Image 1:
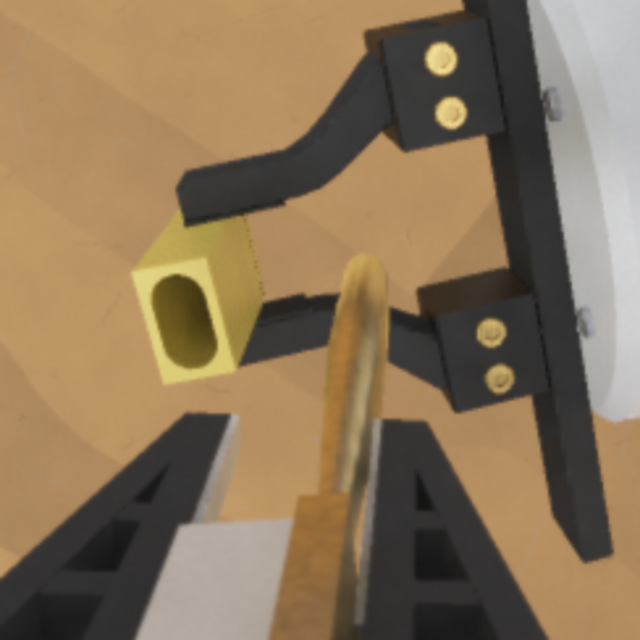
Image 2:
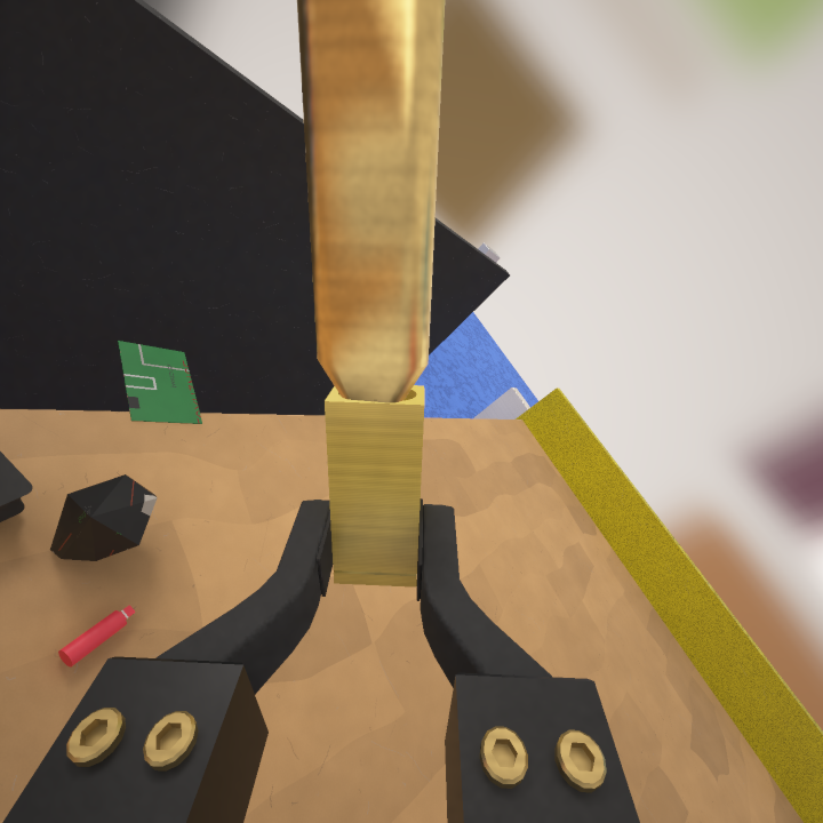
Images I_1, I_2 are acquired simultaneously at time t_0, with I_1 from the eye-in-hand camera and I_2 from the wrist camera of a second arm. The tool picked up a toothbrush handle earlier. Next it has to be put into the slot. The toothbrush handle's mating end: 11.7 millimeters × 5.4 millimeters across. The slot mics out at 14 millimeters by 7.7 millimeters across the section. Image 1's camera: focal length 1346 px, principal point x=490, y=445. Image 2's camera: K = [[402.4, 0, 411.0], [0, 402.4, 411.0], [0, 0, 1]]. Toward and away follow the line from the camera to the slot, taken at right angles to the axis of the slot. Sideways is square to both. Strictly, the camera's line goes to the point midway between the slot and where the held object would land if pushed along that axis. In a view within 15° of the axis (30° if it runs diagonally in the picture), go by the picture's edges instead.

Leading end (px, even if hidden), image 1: x=368, y=289
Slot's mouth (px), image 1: x=184, y=322
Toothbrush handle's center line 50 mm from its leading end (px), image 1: x=348, y=430
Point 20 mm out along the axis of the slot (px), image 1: x=158, y=369
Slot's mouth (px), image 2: x=377, y=393
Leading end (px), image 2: x=372, y=396
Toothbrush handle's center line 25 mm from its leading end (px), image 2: x=371, y=118
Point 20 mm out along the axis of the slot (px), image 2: x=377, y=275
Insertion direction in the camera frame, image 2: [-0.03, 0.93, 0.37]
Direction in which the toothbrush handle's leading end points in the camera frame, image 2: [-0.03, 0.93, 0.37]
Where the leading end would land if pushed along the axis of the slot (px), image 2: x=373, y=469
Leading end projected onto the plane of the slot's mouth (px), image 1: x=371, y=271
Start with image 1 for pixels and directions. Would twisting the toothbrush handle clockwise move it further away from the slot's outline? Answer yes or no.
Yes
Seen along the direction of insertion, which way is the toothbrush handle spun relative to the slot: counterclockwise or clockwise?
It's spun clockwise.
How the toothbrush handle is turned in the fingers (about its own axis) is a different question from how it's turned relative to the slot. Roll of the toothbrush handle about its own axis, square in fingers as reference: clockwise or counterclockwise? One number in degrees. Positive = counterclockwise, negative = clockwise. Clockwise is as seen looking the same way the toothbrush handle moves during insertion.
6
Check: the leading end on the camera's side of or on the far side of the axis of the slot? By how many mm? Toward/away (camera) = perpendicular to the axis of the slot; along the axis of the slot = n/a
Camera's side, 16.5 mm
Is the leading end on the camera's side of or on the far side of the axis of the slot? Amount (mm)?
Camera's side, 16.5 mm
